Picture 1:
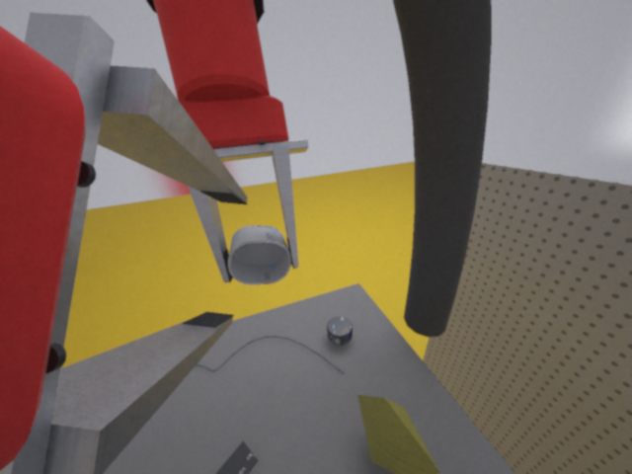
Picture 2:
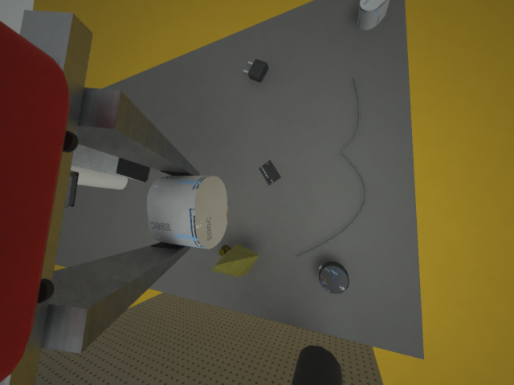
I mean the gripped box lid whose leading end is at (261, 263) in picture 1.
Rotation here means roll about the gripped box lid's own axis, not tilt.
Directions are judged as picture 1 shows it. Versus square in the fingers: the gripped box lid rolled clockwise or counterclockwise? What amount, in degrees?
13 degrees clockwise

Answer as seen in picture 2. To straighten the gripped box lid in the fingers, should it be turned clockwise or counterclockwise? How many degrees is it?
13 degrees clockwise

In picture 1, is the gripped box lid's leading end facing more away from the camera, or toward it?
toward

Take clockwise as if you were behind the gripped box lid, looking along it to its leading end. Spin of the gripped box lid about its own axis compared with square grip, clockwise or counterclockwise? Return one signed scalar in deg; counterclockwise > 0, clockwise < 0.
13
